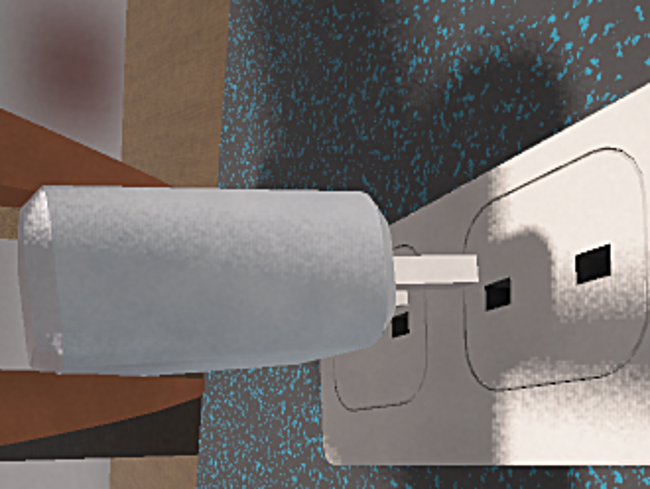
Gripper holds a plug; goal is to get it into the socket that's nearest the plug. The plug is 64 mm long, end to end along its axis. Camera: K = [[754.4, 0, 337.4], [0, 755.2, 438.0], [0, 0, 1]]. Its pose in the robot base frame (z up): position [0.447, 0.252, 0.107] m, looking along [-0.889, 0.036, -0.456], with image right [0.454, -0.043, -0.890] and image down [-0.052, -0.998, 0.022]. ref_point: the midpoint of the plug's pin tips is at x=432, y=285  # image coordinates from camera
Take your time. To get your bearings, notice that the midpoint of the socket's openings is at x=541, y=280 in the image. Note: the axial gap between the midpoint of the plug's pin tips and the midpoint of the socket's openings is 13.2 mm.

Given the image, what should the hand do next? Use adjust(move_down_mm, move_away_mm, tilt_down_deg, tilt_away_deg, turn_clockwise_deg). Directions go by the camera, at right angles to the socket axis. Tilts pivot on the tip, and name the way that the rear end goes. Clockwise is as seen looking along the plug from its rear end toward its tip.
adjust(-2.3, -11.6, -6, -3, -2)
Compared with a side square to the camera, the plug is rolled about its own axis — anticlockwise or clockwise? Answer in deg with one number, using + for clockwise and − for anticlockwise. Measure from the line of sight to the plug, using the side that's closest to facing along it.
-9
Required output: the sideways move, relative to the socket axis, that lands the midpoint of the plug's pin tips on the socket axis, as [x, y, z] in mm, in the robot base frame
[11.8, -1.1, 0.0]
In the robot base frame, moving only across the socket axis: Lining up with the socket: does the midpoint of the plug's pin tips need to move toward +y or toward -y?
-y
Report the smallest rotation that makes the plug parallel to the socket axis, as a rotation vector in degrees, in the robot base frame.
[-5, 4, 0]
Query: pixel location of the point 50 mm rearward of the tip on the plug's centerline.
x=128, y=295
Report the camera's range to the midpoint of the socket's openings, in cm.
12.9 cm
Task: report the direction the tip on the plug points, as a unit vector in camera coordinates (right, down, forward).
[0.91, -0.11, 0.39]
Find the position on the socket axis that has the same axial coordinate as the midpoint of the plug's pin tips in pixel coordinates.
x=475, y=274
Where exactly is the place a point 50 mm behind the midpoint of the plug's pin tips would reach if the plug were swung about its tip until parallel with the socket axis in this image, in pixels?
x=130, y=259
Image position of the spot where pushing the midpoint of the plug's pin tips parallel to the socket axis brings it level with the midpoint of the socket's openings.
x=494, y=290
